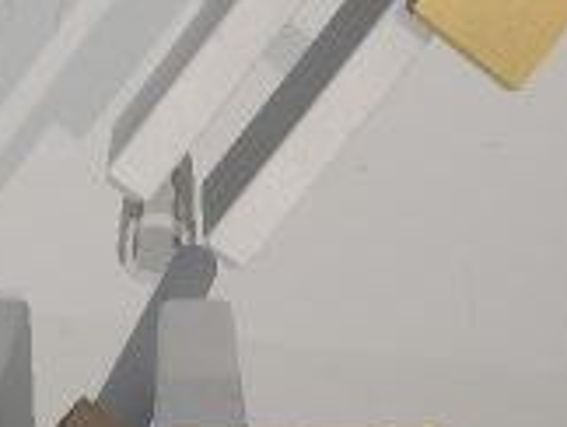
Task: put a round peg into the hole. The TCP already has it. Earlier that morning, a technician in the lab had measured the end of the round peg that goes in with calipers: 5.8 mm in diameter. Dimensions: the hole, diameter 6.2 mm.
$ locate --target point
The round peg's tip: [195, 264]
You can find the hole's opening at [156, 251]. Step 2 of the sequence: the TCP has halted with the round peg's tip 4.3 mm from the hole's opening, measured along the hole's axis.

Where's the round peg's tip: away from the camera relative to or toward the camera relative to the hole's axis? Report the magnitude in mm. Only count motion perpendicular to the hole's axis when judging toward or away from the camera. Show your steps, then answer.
Leading end at [195, 264], hole at [156, 251]
Gap along the axis ≈ 4.3 mm
Pushed straight in, it lands at [194, 251]
Its miss has a component of 0.3 px away from the camera
Scale that way ≈ 7.35 px/mm
Offset = 0.3 / 7.35 = 0.0 mm
Answer: 0.0 mm
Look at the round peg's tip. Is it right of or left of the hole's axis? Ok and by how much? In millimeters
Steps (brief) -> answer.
Leading end at [195, 264], hole at [156, 251]
Gap along the axis ≈ 4.3 mm
Pushed straight in, it lands at [194, 251]
Its miss has a component of 37.9 px right
Scale that way ≈ 7.97 px/mm
Offset = 37.9 / 7.97 = 4.8 mm
Answer: right, 4.8 mm
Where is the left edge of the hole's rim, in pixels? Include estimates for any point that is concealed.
[132, 251]
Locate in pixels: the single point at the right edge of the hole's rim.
[181, 251]
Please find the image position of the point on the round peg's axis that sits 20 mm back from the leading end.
[161, 334]
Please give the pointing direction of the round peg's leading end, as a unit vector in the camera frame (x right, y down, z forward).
[0.22, -0.26, 0.94]
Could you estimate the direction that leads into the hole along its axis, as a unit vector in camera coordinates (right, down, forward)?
[0.03, -0.27, 0.96]
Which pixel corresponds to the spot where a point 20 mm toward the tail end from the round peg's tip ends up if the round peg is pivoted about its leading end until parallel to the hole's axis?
[197, 337]
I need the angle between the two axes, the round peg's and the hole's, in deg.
11°
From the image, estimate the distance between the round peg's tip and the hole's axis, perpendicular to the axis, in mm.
4.8 mm
